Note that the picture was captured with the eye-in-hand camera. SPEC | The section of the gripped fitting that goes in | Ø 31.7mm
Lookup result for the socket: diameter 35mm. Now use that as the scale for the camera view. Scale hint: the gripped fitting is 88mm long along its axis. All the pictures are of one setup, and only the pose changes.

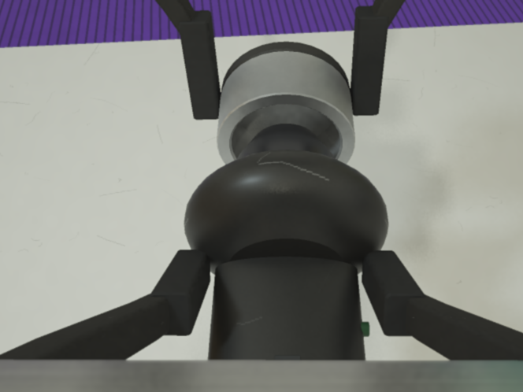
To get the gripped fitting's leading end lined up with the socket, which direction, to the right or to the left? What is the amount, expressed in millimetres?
0.0 mm
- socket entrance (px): [285, 147]
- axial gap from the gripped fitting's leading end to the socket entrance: 0.8 mm

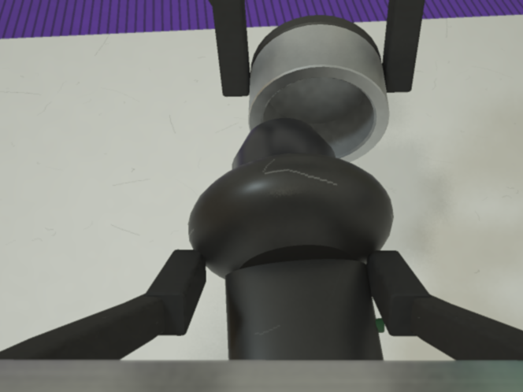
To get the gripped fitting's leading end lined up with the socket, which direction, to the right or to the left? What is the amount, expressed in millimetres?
11.8 mm right
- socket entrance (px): [318, 123]
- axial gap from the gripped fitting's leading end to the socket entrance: 5.4 mm

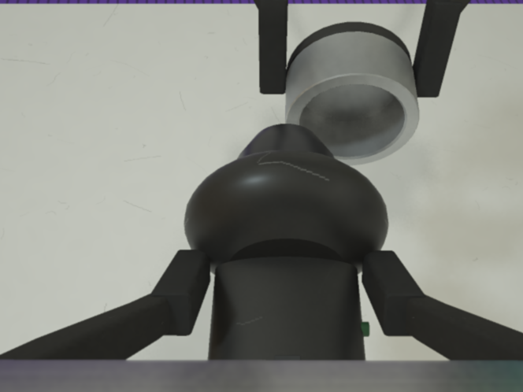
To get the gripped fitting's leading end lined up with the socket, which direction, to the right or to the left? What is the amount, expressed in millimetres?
21.5 mm right
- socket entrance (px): [351, 125]
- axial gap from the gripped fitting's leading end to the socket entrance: 11.5 mm
